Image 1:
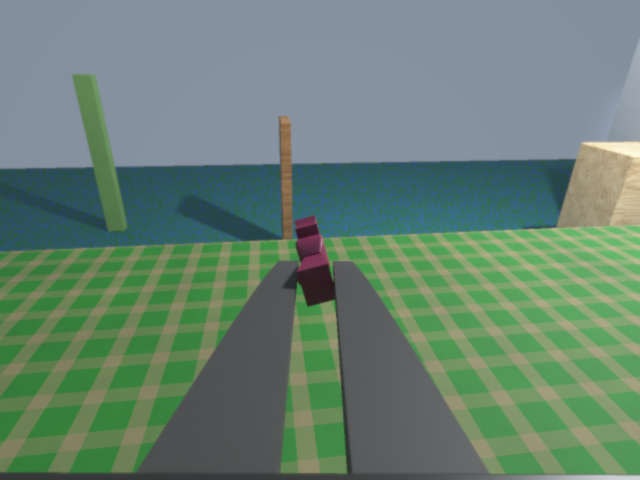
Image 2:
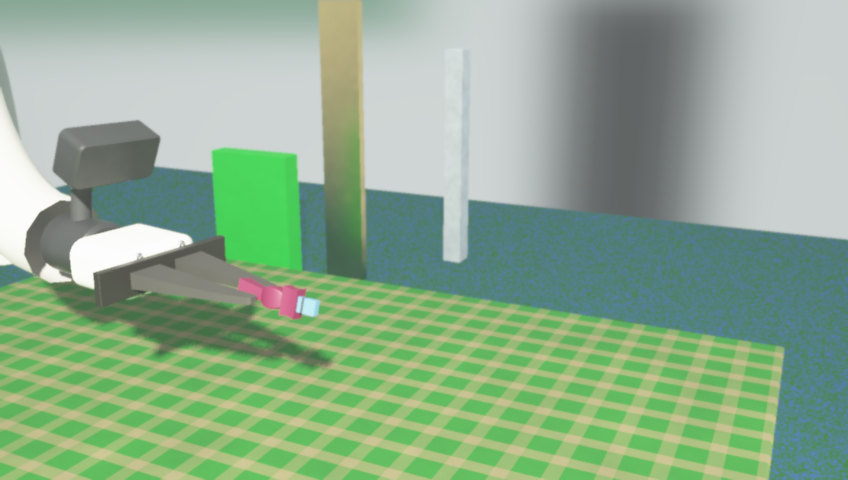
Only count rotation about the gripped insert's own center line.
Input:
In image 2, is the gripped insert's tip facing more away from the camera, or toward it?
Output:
toward

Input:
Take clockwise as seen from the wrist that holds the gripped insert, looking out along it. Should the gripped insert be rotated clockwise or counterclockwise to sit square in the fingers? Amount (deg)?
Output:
clockwise, 15 degrees

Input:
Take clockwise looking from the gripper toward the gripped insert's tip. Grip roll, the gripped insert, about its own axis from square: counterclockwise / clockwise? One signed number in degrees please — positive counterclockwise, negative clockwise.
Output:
+15

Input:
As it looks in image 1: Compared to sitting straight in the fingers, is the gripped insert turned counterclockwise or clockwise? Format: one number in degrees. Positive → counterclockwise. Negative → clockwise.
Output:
+15

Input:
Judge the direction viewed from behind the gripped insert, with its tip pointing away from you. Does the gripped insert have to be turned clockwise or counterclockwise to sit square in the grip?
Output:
clockwise
